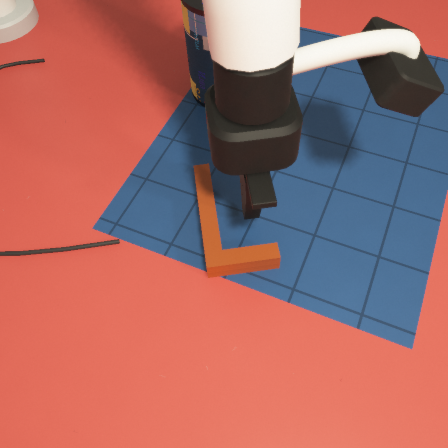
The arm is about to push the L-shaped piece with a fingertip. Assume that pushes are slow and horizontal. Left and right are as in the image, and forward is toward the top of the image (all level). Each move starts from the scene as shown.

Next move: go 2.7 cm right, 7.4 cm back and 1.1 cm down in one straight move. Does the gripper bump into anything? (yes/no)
yes

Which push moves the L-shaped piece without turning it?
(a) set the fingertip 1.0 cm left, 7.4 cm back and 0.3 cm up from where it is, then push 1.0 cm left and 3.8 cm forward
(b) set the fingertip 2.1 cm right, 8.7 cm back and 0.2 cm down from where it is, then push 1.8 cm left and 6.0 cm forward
(a)

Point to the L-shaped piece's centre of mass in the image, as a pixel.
(220, 229)

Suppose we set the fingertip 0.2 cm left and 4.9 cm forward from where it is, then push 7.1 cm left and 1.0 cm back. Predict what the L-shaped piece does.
It slides, and turns counterclockwise by about 30° (seen from above).

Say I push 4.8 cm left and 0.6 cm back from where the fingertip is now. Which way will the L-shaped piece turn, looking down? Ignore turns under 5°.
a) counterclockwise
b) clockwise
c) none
a
